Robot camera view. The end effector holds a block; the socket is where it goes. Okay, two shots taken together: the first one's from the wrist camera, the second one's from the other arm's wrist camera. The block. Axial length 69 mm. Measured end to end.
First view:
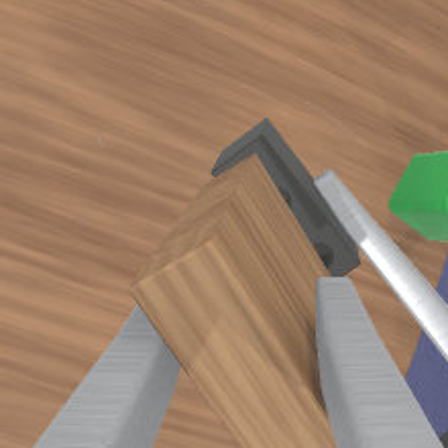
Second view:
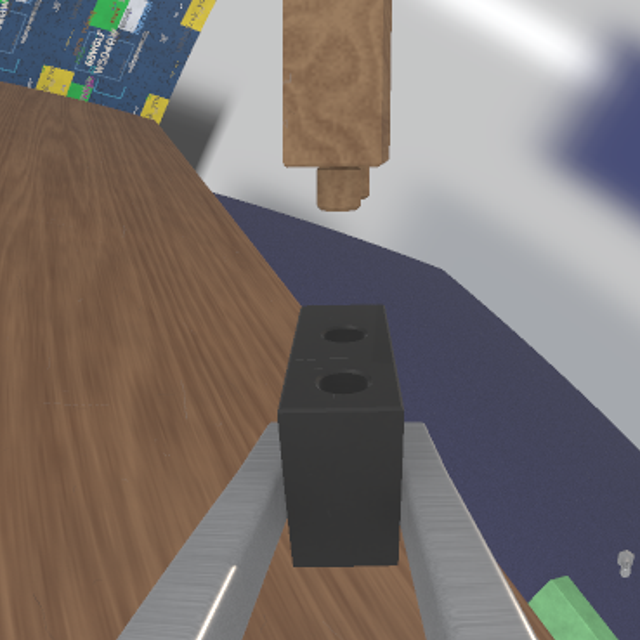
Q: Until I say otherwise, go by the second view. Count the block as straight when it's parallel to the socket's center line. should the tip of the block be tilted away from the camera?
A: yes
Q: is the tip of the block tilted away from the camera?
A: no
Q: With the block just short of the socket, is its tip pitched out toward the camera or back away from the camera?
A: Out toward the camera
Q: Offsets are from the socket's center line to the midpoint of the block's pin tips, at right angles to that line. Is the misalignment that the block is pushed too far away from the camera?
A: Yes
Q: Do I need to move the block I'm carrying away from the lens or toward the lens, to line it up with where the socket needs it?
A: I need to move it toward the lens.
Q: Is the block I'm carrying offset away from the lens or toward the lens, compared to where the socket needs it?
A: It's offset away from the lens.
